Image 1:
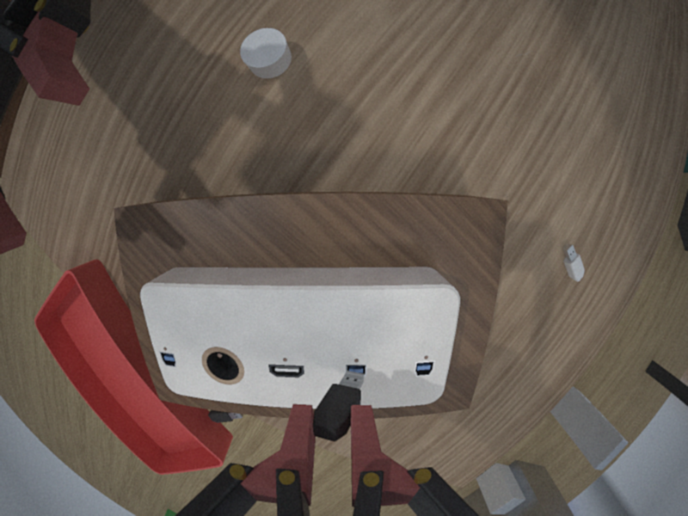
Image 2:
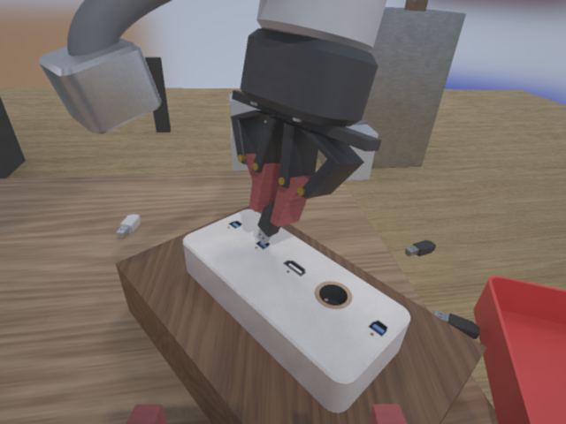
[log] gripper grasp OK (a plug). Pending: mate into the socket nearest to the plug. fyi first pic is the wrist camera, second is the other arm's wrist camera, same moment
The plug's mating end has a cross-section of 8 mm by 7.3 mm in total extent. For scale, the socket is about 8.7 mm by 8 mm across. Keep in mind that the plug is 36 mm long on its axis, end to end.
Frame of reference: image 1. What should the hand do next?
Swing the plug's tail end 20° right and 2° farther from the camera, pivoting on its tip. Move the plug 0.5 mm right. Then guide it straight in.
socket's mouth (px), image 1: (356, 372)
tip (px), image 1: (355, 378)
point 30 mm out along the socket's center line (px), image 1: (359, 417)
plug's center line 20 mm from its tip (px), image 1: (339, 406)
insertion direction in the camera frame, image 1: [-0.01, -0.25, 0.97]
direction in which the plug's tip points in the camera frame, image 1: [0.34, -0.22, 0.92]
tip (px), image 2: (263, 238)
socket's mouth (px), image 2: (263, 244)
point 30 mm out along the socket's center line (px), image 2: (264, 209)
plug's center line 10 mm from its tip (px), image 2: (267, 230)
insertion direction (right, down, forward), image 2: [-0.05, 0.84, 0.54]
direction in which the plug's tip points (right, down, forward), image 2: [-0.27, 0.63, 0.72]
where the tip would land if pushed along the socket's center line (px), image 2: (263, 244)
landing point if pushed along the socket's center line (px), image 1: (355, 371)
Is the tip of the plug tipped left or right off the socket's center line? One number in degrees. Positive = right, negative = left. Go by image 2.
-13
